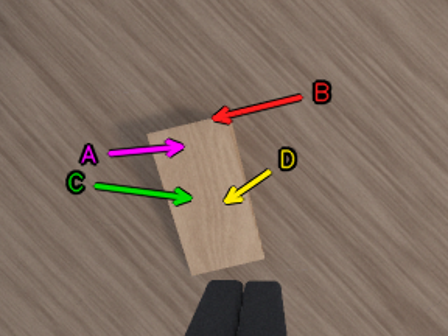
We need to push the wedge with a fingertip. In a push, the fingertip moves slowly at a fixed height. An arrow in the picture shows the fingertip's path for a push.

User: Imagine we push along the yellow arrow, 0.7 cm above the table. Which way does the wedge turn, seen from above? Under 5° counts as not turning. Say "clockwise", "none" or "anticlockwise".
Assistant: clockwise
